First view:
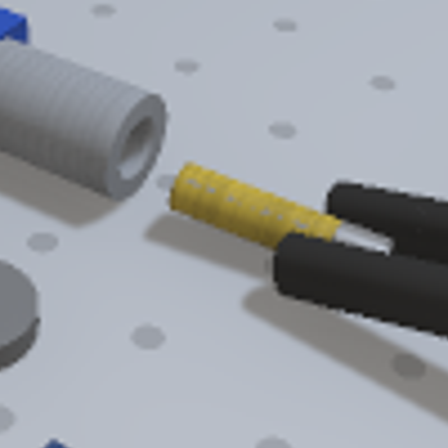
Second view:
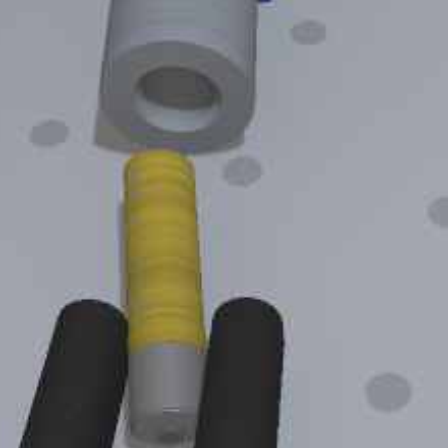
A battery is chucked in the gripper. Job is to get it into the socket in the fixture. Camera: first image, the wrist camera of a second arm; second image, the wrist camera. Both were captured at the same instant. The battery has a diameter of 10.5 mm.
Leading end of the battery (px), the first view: x=179, y=185
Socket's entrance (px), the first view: x=137, y=148
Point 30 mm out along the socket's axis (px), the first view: x=264, y=199
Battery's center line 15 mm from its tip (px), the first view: x=245, y=211
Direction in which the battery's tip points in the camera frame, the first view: [-0.87, -0.38, 0.32]
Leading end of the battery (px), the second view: x=159, y=170
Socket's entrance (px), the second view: x=177, y=100
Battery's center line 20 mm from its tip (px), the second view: x=164, y=279
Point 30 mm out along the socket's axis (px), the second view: x=165, y=251
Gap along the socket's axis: 12.0 mm
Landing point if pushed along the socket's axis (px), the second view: x=164, y=114
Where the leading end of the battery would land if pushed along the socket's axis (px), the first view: x=130, y=165
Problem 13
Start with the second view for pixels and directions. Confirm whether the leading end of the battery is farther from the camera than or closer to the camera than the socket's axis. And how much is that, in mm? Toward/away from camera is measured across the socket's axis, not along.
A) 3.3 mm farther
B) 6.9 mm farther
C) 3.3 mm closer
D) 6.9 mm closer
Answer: A
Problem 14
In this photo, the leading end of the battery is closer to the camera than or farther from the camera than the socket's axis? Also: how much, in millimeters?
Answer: 3.3 mm farther
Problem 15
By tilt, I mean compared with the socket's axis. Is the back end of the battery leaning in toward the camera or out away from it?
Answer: away
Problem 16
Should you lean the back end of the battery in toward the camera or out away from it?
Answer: toward
